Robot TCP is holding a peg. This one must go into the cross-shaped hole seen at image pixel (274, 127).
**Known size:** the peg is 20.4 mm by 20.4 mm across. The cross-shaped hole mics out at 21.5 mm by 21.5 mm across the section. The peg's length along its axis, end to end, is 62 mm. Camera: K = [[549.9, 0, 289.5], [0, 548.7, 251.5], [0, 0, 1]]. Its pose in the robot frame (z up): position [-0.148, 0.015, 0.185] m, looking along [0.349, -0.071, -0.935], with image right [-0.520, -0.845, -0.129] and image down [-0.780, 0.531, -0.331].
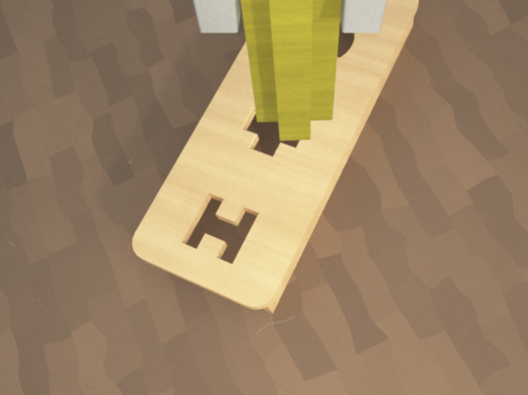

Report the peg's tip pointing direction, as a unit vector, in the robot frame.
[0.01, 0.11, -0.99]
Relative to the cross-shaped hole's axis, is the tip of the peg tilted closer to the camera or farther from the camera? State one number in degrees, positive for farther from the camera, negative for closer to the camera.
-1
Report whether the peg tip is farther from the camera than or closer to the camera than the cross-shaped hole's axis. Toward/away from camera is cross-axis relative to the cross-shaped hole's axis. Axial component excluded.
closer
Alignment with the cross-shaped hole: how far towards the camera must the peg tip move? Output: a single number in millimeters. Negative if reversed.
-23
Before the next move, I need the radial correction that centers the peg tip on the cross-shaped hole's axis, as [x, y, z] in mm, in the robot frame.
[24.1, -0.5, 0.0]
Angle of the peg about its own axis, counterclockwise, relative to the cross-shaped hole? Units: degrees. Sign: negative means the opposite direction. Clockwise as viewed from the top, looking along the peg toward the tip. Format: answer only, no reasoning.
27
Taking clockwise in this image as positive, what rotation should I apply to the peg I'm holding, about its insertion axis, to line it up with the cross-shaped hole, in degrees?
+27°
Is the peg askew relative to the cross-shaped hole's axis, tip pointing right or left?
left
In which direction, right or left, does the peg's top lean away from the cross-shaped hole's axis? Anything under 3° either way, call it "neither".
right
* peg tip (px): [294, 110]
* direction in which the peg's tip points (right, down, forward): [0.03, 0.38, 0.93]
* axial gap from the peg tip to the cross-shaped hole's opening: 40 mm
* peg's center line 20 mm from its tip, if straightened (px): [284, 62]
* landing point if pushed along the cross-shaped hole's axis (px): [308, 176]
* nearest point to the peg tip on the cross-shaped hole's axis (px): [252, 51]
